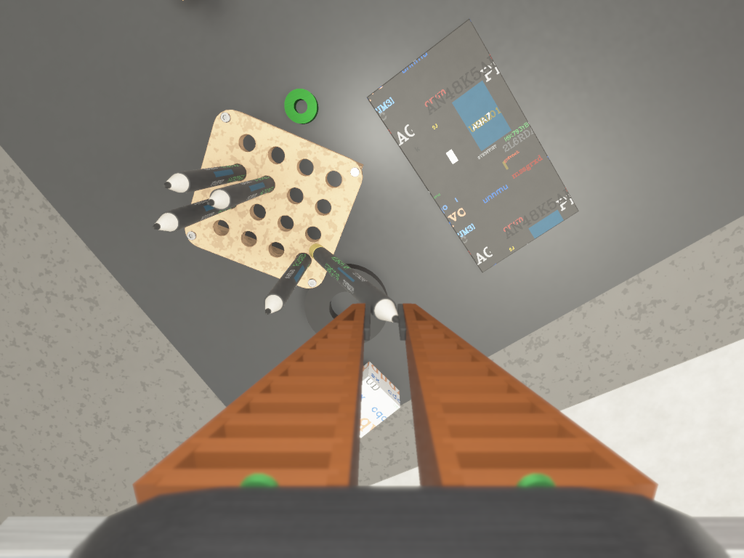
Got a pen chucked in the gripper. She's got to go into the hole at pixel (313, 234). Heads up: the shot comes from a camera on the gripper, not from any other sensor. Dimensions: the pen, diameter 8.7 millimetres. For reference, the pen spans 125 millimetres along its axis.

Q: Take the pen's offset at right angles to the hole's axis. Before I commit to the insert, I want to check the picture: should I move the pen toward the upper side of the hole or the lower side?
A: Move it toward the upper side in the picture.

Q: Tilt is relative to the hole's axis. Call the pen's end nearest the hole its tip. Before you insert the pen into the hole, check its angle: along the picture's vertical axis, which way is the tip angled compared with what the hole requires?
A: Down

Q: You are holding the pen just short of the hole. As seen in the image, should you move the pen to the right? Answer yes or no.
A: No

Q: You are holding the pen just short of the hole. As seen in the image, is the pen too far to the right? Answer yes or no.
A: Yes

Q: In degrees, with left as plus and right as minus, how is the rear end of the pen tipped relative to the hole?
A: -20.6°

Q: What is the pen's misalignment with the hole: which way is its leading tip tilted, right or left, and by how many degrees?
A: Left, 20.6 degrees
